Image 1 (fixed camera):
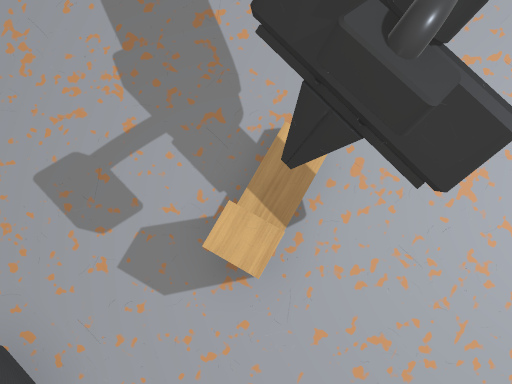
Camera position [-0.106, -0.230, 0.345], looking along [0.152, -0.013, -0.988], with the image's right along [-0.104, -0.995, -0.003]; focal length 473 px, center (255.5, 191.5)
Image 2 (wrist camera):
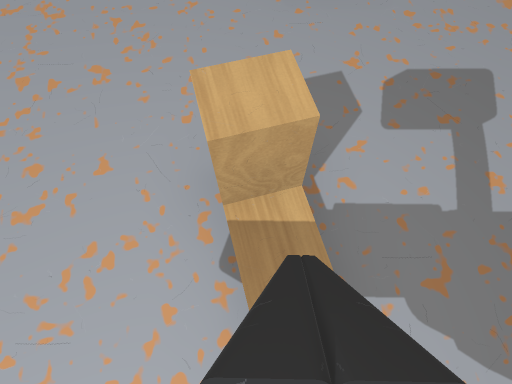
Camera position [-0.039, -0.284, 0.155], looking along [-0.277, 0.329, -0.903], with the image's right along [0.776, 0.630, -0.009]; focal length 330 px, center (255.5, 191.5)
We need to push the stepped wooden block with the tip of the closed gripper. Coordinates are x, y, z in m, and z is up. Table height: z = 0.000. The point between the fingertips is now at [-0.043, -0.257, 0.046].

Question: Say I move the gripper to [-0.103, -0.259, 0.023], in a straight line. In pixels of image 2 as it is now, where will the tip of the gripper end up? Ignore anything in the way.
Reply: [180, 199]

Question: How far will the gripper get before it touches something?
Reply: All the way
